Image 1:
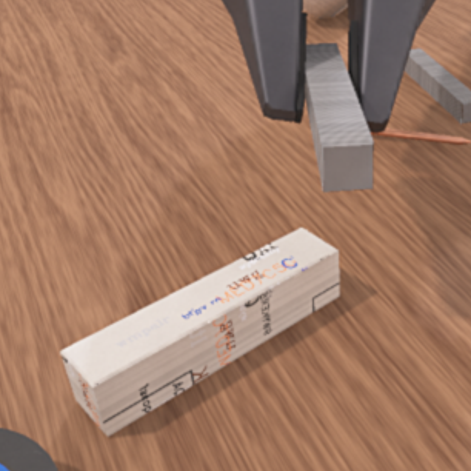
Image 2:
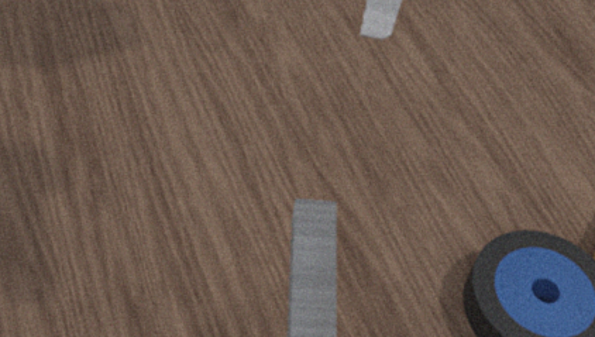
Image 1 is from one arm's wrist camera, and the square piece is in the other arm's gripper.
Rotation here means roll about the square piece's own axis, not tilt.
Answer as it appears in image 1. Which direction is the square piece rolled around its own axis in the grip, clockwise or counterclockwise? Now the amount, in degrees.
11° counterclockwise

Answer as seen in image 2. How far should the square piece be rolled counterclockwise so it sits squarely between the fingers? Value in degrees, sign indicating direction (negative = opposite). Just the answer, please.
11

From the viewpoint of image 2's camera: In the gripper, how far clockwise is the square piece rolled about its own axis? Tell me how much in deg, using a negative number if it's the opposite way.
11

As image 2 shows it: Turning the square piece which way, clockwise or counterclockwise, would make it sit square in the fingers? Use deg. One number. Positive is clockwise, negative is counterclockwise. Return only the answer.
-11
